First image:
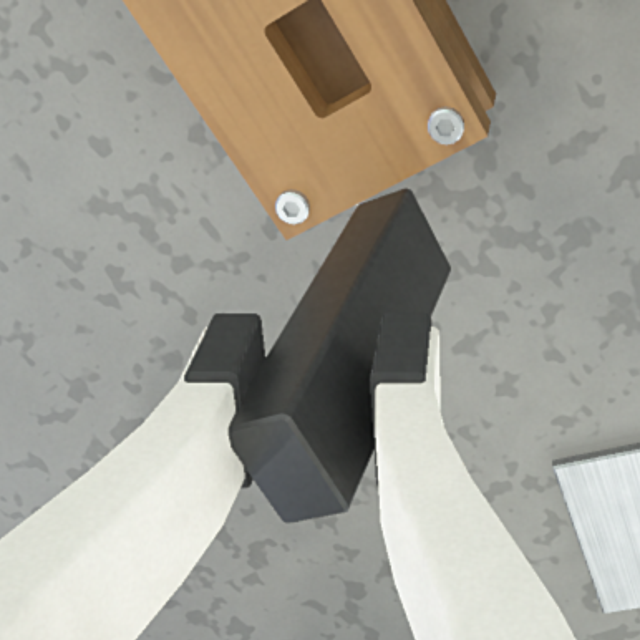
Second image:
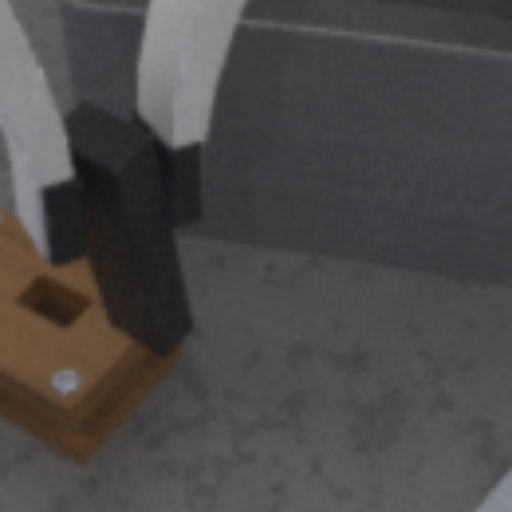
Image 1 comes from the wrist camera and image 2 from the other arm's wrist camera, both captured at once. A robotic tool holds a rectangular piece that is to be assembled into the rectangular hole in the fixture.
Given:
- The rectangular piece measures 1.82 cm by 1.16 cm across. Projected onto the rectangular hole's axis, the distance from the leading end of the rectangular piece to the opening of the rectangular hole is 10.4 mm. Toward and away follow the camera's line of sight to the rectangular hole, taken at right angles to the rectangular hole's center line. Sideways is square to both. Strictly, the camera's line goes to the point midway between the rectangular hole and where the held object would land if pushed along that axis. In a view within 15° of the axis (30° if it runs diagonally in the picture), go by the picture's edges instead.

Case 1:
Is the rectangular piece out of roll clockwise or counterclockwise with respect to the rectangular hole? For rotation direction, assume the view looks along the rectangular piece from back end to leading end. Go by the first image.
clockwise

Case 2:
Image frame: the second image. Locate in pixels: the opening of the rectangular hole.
(53, 301)

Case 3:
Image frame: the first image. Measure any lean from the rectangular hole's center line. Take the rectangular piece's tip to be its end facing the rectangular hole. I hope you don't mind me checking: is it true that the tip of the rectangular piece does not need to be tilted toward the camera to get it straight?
Yes

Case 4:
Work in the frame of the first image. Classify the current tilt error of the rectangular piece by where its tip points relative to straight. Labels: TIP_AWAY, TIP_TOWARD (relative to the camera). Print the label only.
TIP_TOWARD

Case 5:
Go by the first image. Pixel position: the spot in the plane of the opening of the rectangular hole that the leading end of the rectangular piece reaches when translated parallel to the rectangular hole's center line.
(412, 214)

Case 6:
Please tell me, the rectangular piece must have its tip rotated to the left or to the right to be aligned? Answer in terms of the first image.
To the left.

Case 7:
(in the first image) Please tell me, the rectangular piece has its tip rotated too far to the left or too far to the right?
Too far to the right.

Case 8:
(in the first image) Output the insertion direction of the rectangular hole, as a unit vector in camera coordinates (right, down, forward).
[0.12, -0.56, 0.82]

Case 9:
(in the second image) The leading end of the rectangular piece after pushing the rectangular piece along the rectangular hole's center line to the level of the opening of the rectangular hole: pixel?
(154, 353)

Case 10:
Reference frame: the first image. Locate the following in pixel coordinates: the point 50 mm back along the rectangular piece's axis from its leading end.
(318, 407)

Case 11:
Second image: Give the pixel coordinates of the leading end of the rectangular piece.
(151, 325)

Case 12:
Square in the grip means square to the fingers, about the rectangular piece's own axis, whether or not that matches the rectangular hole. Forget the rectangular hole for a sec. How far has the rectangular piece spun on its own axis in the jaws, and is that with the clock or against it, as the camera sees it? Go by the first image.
25 degrees against the clock

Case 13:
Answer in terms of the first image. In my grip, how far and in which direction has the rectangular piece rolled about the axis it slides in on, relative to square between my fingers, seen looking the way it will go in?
25° counterclockwise

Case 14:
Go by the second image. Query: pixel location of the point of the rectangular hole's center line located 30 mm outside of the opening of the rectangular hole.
(35, 215)

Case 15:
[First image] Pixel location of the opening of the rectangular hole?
(318, 59)

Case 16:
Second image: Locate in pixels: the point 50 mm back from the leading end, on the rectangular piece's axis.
(112, 185)

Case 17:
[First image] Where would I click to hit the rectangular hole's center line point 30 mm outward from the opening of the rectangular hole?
(279, 116)

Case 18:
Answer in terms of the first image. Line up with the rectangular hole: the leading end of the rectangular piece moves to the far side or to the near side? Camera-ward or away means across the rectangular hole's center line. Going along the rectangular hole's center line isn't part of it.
near side

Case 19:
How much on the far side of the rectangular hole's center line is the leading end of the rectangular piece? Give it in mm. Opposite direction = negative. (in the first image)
18.8

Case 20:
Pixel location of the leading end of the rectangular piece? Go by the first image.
(405, 237)

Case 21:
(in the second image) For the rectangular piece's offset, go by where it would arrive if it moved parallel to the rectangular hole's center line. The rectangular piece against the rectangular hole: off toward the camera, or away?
toward the camera

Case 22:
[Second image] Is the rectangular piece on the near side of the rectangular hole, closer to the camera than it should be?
Yes

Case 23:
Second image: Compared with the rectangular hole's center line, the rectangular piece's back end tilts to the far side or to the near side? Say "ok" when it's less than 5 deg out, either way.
near side

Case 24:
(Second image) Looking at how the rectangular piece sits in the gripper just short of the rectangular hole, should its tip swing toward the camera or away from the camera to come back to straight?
Its tip should swing 7° toward the camera.
